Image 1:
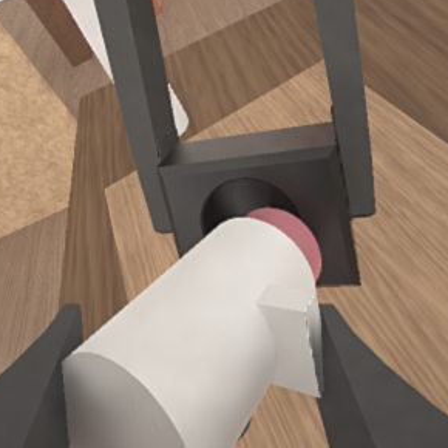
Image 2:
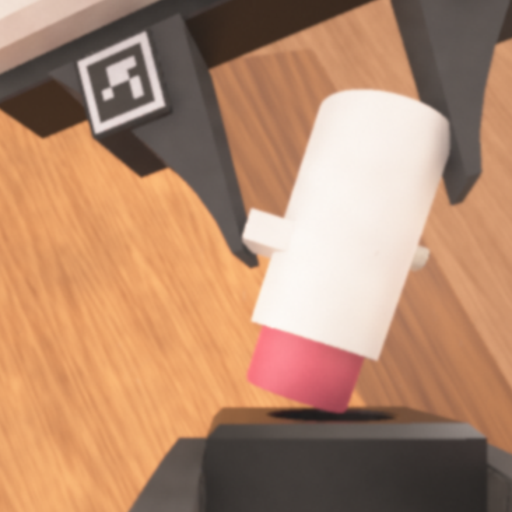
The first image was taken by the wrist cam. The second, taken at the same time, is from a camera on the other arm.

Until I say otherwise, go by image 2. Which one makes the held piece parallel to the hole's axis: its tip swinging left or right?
right
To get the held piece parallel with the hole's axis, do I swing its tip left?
no
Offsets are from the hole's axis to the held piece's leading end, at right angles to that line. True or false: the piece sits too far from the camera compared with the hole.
True
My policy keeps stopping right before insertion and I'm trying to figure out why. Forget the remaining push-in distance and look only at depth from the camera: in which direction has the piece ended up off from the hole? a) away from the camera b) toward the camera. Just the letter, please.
a
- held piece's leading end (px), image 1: (278, 248)
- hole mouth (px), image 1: (250, 226)
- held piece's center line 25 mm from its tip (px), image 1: (227, 310)
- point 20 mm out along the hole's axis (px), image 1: (236, 274)
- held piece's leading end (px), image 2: (294, 395)
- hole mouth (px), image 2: (331, 414)
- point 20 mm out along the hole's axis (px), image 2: (331, 311)
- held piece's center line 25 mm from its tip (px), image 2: (334, 277)
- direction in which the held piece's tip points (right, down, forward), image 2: [-0.30, 0.95, 0.08]
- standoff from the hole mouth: 0.34 cm
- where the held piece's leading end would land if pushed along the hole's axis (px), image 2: (294, 412)
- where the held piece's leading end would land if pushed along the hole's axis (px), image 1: (280, 240)
